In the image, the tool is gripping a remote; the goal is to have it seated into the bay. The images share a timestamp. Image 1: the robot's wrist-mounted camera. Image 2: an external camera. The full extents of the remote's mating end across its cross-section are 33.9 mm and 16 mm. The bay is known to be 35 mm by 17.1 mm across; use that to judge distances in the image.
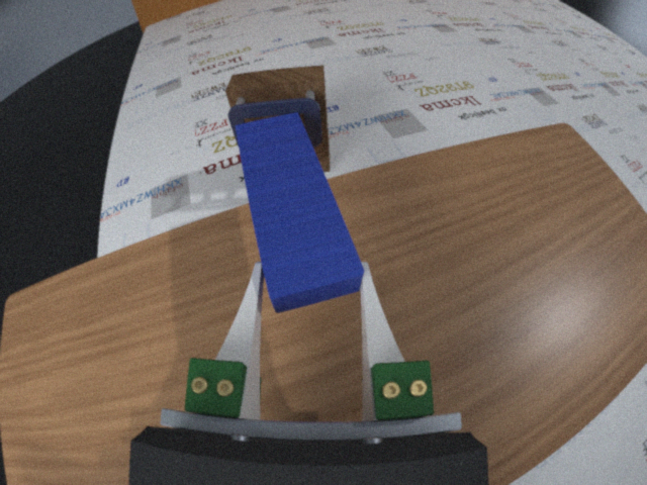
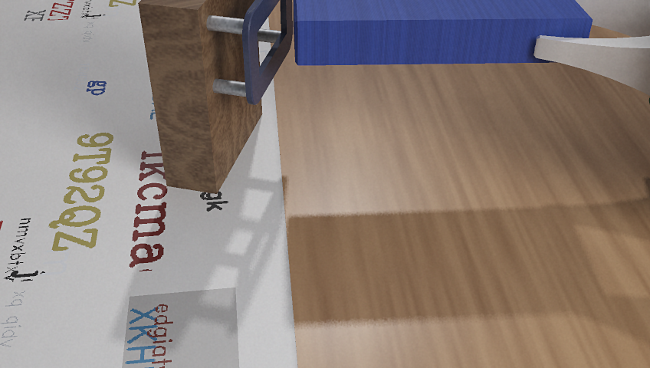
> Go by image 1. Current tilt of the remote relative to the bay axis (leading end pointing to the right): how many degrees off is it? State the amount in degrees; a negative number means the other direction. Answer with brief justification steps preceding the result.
Leading end at (268, 129)
50 mm back along its center line: (287, 194)
If it were straight, that would be at (255, 198)
The difference has a component of 30.8 px to the right
At about 2.25 px/mm, that's 30.8 / 2.25 = 13.7 mm
Its rear end leans asin(13.7 / 50) = 16° that way, so its leading end points to the left
Final answer: -16
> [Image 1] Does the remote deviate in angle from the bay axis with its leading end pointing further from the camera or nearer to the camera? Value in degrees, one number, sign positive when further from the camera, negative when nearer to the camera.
5
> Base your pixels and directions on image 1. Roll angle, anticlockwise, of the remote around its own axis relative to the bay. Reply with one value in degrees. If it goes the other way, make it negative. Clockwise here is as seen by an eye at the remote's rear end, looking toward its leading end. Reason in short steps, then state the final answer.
Across its leading end, its midline runs from (239, 135) to (296, 123)
Matched to the bay, that would run from (239, 137) to (296, 122)
So it's rolled about 4° clockwise
Final answer: -4
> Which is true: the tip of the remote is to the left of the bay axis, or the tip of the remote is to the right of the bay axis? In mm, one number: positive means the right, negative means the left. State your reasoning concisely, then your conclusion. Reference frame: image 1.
Leading end at (268, 129), bay at (275, 127)
Gap along the axis ≈ 8.5 mm
Pushed straight in, it lands at (269, 120)
Its miss has a component of 6.6 px to the left
Scale that way ≈ 1.75 px/mm
Offset = 6.6 / 1.75 = 3.8 mm
Final answer: -3.8
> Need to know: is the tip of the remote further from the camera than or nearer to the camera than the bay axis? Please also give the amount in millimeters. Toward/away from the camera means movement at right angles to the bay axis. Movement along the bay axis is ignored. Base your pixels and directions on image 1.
Nearer, 4.7 mm
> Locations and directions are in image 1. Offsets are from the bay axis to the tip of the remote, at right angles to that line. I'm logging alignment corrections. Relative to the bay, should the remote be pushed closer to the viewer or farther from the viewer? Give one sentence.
It should be pushed farther from the viewer.
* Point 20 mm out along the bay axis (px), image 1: (271, 150)
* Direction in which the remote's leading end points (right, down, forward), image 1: [-0.29, -0.81, 0.52]
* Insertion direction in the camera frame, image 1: [0.00, -0.85, 0.53]
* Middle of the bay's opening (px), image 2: (273, 33)
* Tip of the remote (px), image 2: (293, 23)
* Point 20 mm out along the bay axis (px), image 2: (327, 39)
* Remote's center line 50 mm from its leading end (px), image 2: (434, 22)
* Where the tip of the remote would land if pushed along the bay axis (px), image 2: (270, 21)
